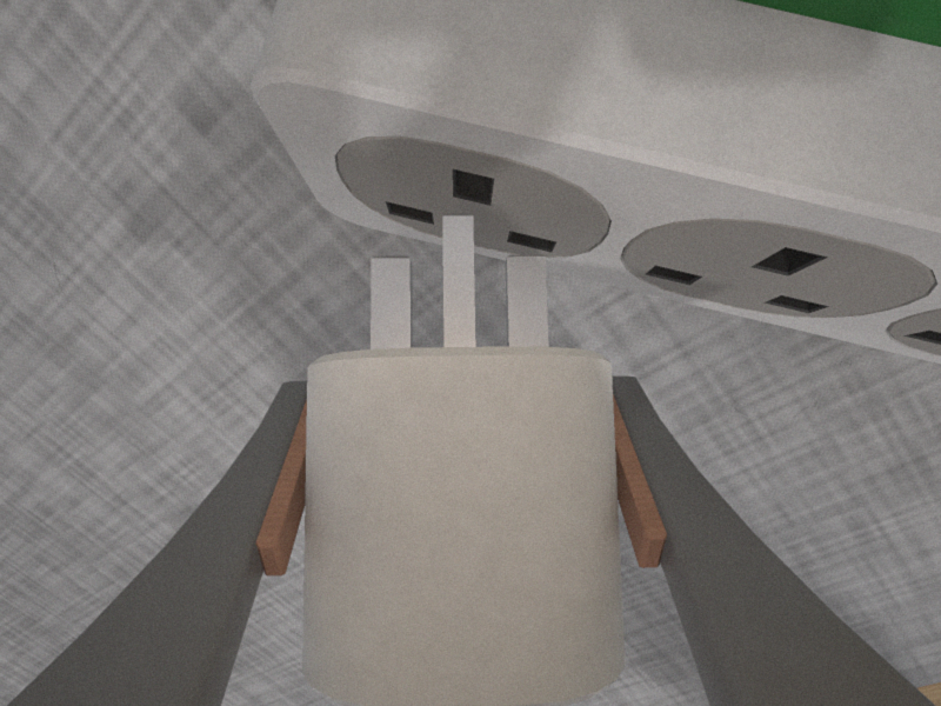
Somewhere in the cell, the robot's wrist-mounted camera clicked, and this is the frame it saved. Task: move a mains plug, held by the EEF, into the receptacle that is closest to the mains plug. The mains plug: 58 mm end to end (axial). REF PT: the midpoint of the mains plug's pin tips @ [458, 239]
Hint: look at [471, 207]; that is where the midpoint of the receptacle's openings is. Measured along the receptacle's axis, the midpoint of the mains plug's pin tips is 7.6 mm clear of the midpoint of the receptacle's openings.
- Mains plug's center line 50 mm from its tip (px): [463, 587]
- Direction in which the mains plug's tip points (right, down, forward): [-0.02, -0.99, 0.13]
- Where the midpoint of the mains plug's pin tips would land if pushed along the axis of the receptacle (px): [470, 192]
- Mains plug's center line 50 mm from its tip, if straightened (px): [373, 578]
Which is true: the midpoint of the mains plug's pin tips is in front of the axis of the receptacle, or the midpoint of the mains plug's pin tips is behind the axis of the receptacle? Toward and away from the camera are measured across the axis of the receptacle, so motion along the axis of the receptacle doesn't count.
In front
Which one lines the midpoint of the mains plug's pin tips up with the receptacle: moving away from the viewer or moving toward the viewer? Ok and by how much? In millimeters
Away, 5.6 mm
